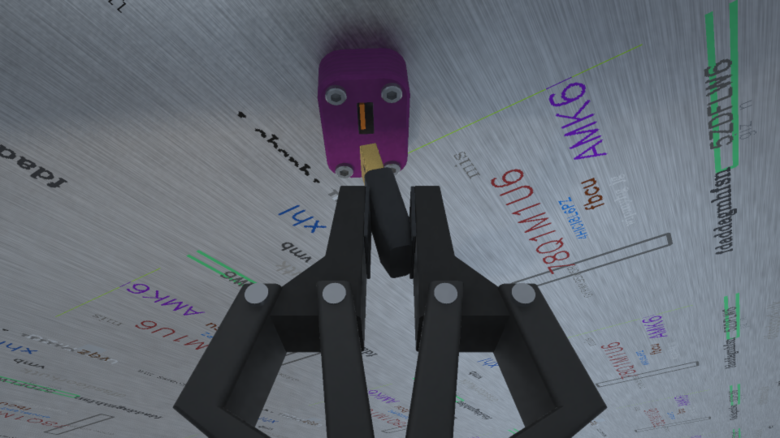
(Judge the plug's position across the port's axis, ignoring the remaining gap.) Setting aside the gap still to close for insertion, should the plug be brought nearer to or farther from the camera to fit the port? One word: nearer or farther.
farther
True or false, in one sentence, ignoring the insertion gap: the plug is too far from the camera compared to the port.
False, it is not too far from the camera.
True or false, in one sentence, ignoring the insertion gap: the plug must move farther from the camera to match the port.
True, it must move farther from the camera.
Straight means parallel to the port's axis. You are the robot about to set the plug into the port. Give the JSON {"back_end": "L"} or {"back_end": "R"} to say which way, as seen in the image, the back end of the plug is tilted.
{"back_end": "R"}
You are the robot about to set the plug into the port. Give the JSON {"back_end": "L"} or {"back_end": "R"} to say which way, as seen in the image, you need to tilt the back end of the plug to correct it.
{"back_end": "L"}
